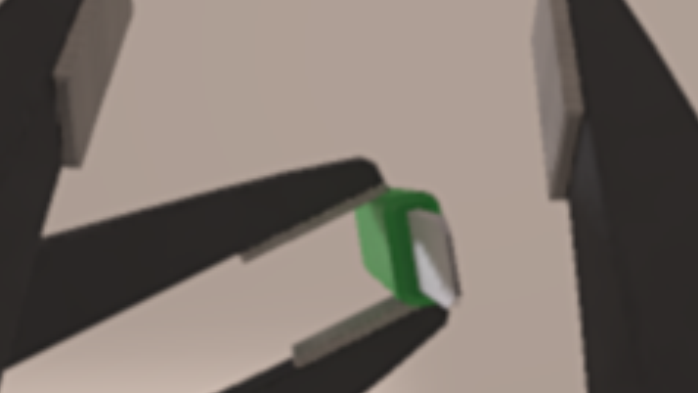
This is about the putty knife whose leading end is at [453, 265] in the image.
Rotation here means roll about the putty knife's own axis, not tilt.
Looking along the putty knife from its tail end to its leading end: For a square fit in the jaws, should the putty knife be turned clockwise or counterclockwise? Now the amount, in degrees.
Clockwise, 17°

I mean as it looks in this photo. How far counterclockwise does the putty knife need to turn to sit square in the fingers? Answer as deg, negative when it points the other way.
17

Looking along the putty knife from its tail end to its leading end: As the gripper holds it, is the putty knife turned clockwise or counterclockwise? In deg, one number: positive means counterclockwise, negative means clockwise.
17
